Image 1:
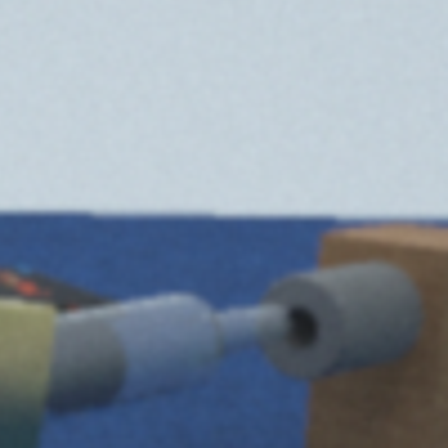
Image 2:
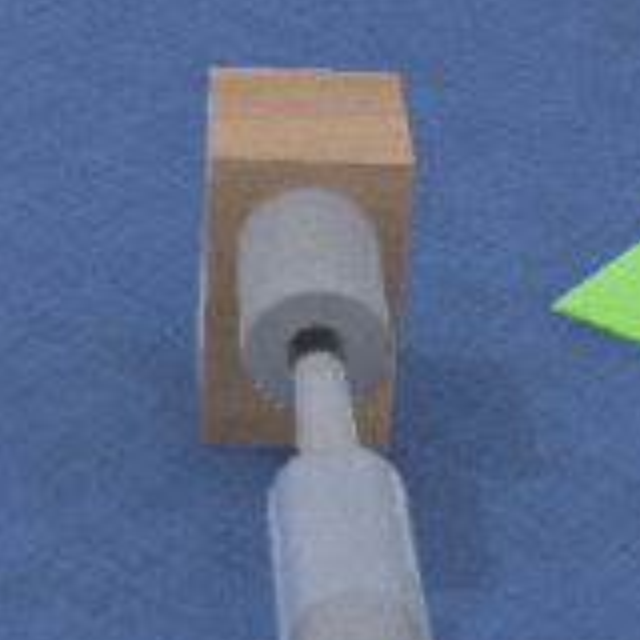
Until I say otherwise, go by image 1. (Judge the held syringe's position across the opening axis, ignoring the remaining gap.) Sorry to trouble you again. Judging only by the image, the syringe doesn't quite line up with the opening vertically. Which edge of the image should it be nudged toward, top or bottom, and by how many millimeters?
Bottom, 1.3 mm
